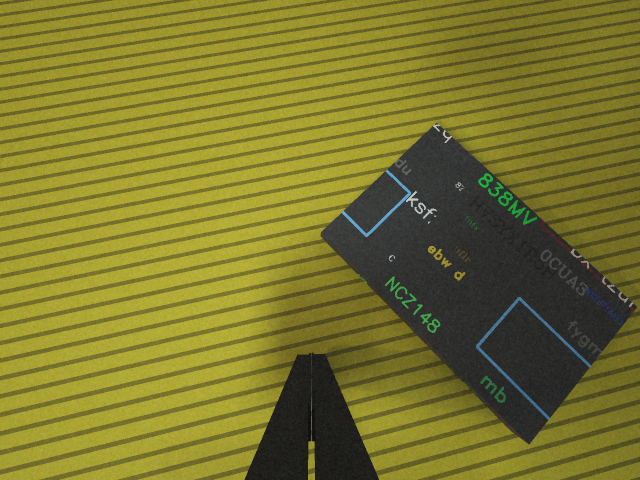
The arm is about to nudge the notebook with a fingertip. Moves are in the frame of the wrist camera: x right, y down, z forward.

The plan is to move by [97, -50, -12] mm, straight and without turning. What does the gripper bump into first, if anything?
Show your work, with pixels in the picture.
Path of the gripper's tip: [311, 367] to [529, 267]
Height above the table: 7 mm to 30 mm
Nothing is in the way.
Answer: Nothing

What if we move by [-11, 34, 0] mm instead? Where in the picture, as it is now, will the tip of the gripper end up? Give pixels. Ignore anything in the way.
[289, 436]
